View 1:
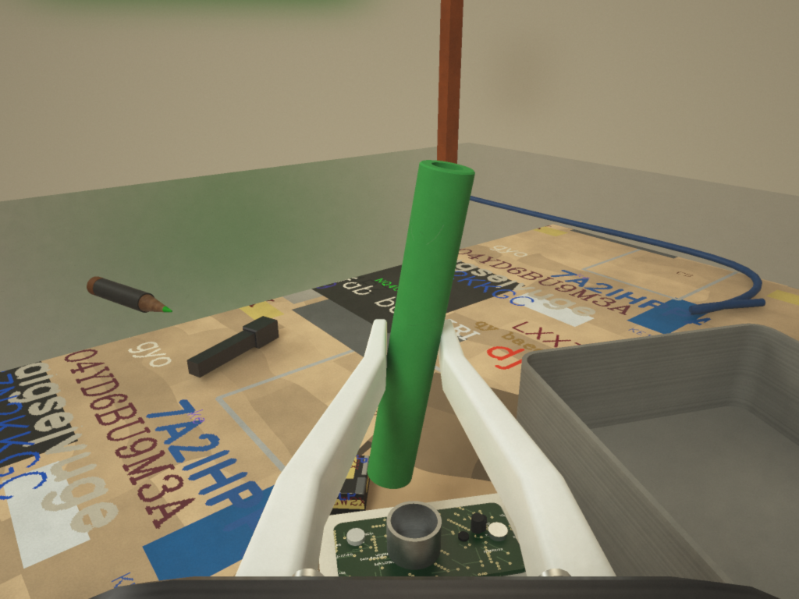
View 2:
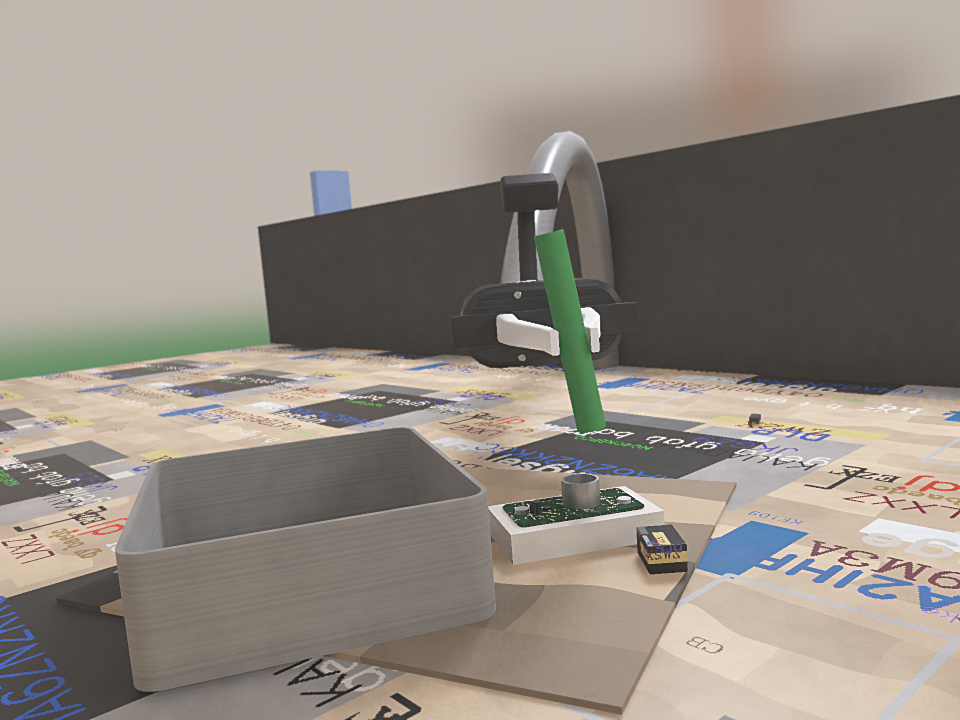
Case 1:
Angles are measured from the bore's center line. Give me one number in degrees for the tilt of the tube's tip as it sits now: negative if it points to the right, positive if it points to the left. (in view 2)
-9°
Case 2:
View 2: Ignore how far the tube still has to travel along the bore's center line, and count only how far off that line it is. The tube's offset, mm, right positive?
8.1 mm
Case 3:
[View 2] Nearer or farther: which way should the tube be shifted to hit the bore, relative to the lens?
Nearer
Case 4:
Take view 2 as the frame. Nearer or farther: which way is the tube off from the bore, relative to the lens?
Farther
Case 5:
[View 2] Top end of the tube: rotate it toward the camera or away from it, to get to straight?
Away
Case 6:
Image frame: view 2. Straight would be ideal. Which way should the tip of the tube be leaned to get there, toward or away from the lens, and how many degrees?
Toward the lens, 2°
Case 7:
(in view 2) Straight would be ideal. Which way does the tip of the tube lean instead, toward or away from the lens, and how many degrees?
Away from the lens, 2°
